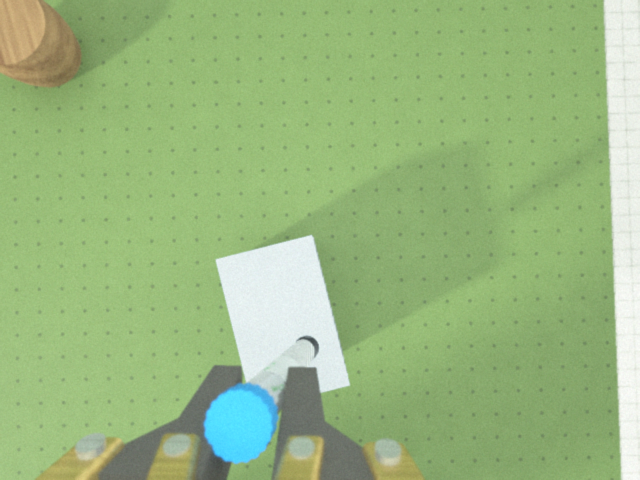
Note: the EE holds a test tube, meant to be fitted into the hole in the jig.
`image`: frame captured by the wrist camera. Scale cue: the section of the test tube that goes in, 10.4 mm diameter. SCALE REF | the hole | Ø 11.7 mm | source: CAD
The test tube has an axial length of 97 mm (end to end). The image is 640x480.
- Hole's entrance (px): [306, 348]
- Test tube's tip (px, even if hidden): [303, 351]
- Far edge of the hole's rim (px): [305, 360]
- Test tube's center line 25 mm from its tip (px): [294, 361]
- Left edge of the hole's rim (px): [294, 346]
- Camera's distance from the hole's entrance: 18.4 cm
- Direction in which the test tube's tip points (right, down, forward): [0.08, 0.15, 0.99]
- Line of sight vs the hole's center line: 15 degrees
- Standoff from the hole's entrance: 11 mm
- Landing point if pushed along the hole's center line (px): [304, 344]
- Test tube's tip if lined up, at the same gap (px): [306, 355]
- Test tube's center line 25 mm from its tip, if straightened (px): [300, 370]
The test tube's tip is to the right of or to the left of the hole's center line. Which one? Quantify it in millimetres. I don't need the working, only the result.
2 mm left
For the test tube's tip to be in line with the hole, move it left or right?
Right
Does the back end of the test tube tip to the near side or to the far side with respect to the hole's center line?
Near side
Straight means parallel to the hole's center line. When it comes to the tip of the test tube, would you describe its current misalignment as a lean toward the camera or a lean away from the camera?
Away
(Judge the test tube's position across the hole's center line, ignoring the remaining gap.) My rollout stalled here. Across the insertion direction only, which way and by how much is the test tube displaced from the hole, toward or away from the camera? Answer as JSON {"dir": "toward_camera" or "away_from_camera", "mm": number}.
{"dir": "toward_camera", "mm": 2}
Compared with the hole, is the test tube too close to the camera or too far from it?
Too close
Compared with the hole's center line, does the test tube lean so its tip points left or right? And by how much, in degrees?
6 degrees right
